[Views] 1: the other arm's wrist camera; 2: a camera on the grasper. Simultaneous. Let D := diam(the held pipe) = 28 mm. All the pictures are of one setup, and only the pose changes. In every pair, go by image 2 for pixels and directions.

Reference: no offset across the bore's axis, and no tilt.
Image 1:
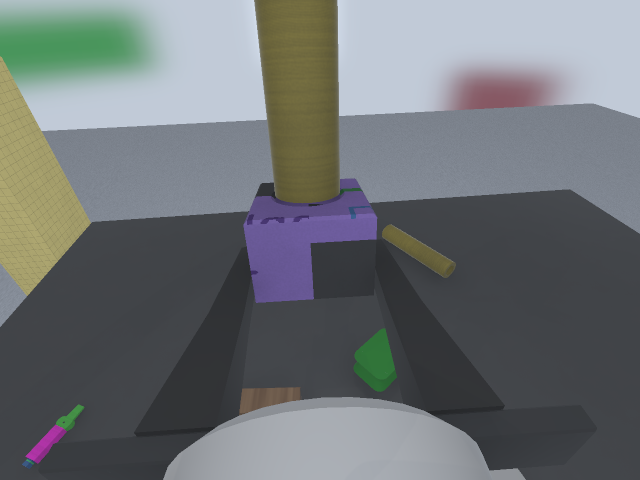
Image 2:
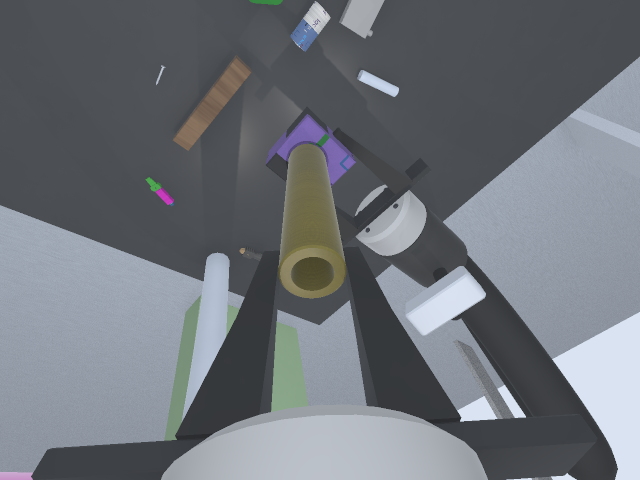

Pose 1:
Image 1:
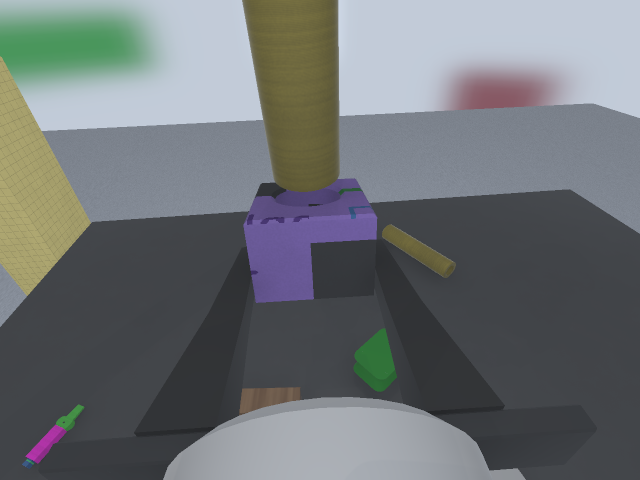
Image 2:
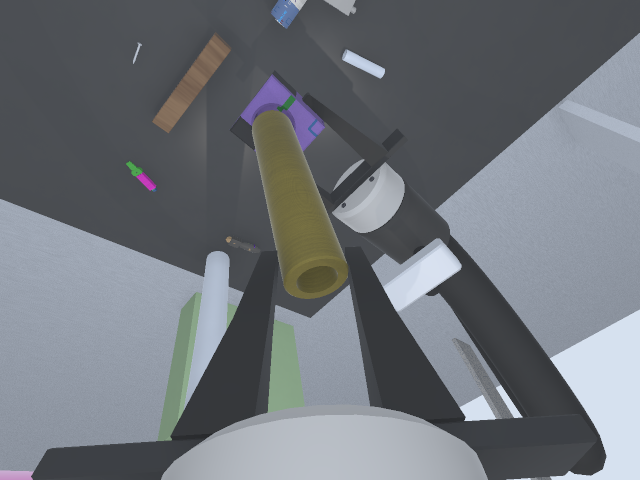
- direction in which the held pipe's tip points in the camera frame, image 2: [-0.24, -0.70, 0.67]
